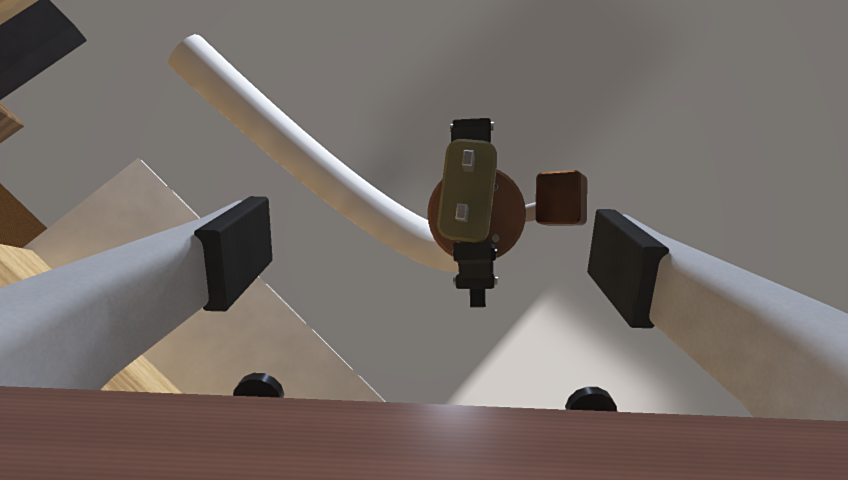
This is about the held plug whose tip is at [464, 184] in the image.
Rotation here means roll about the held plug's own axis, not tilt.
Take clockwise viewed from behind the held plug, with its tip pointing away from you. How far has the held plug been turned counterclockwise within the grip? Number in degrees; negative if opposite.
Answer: 8
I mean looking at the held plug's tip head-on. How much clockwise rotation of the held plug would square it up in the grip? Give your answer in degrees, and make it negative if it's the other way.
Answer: -8
